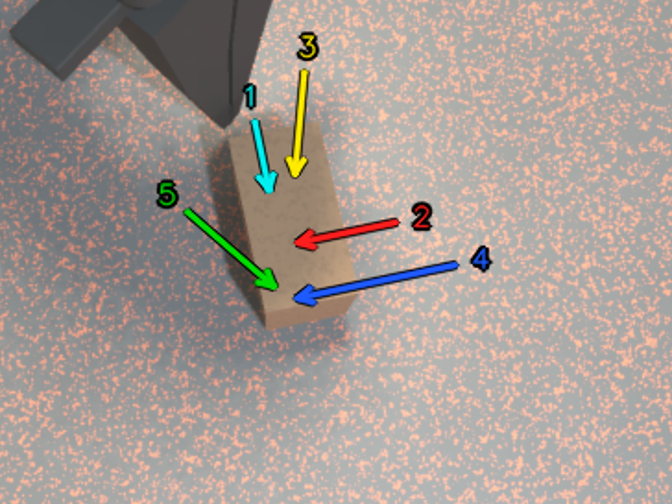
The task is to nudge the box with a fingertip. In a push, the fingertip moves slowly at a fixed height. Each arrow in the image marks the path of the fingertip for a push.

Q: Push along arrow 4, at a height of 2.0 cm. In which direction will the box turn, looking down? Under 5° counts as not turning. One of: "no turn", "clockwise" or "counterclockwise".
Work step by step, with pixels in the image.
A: The push goes from (455, 265) to (297, 298).
In the image, it goes mostly left.
The center of mass is at (290, 232).
The push's line passes below the center of mass.
Pushing left, below the center of mass, turns it clockwise.
Answer: clockwise
